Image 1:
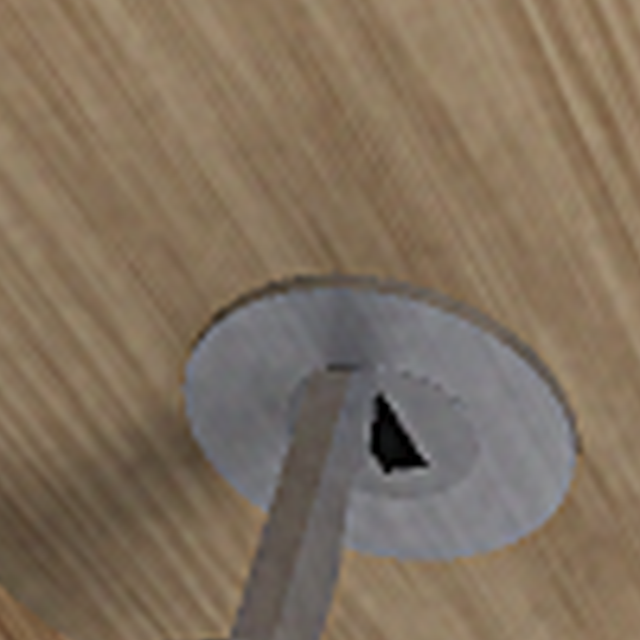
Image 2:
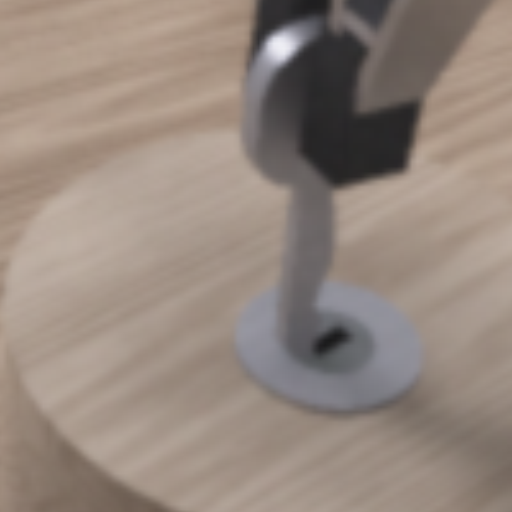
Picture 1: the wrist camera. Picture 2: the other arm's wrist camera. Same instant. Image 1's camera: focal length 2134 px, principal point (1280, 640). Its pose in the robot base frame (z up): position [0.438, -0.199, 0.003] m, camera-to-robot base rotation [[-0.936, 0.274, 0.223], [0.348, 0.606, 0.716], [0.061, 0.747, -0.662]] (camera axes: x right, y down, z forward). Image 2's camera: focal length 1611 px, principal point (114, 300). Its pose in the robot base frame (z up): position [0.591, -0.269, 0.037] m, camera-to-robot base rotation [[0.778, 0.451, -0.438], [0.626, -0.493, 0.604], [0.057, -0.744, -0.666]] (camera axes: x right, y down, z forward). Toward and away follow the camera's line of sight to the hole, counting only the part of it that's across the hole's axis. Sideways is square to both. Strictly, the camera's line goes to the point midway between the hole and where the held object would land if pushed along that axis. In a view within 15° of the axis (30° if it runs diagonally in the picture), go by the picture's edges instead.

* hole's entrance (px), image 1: (383, 433)
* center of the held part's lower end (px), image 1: (354, 375)
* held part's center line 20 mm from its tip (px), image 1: (290, 595)
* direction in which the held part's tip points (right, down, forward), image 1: [-0.11, -0.73, 0.68]
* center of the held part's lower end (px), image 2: (297, 353)
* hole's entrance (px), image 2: (329, 341)
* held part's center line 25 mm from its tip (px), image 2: (315, 199)
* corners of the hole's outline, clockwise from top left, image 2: (302, 345), (339, 324), (355, 337), (318, 358)
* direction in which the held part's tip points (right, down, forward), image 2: [-0.01, 0.76, 0.65]
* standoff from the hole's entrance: 0.2 mm
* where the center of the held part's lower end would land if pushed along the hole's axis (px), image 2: (297, 354)
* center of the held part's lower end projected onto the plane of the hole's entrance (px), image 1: (355, 373)
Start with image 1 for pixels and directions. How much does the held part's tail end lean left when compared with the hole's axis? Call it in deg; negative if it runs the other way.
-1.5
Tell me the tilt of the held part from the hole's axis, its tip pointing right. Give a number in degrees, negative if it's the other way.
-1.5
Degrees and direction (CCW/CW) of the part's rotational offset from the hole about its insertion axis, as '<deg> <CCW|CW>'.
12.0 CW
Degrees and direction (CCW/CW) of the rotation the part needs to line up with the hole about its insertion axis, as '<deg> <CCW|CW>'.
12.0 CCW
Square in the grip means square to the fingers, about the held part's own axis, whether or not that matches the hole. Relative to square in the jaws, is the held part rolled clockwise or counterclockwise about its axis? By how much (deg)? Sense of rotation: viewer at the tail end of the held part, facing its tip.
0.0°
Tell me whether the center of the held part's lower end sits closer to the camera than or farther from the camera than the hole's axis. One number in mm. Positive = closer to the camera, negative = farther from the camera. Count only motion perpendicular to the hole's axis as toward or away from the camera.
4.5
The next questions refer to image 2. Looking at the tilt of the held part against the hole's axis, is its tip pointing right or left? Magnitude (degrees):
right, 2.7°
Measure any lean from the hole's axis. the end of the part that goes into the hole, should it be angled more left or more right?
left
